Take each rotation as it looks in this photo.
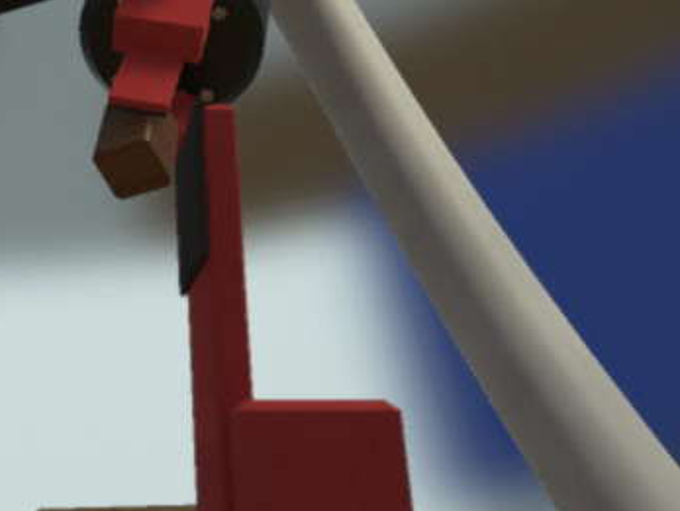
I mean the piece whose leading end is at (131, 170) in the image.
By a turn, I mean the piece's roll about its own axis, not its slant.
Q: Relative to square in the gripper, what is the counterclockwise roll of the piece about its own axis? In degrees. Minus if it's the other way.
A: 30

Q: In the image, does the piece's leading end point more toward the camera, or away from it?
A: Toward
